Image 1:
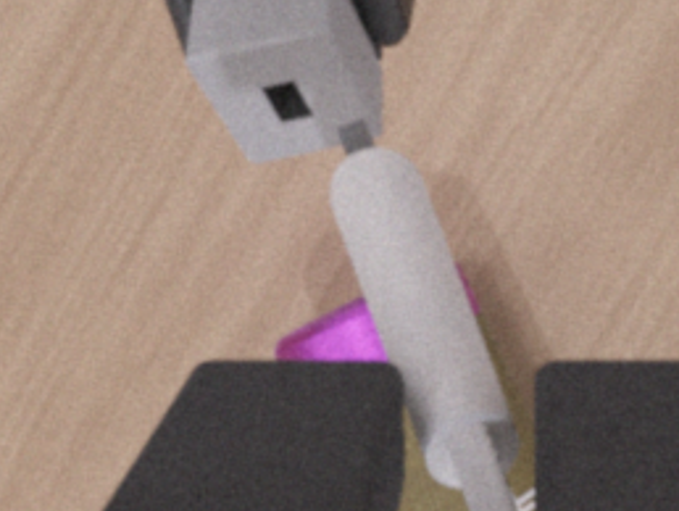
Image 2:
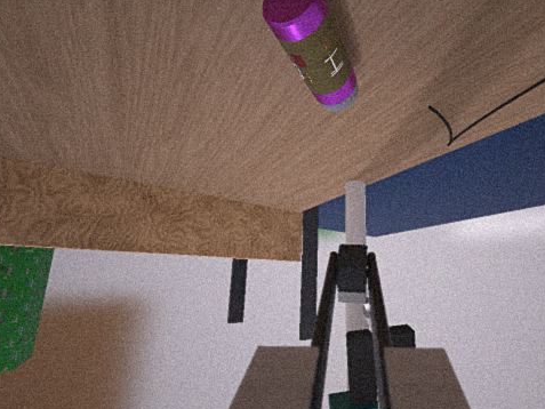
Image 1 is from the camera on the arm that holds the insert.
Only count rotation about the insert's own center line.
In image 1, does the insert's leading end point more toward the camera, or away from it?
away
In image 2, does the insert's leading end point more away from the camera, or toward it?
toward
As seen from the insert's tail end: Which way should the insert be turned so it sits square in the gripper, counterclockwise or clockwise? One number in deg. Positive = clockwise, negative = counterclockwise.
11
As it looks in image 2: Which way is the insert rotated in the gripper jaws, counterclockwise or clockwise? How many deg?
11° clockwise
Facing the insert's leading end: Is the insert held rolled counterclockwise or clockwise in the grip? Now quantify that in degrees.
11° clockwise
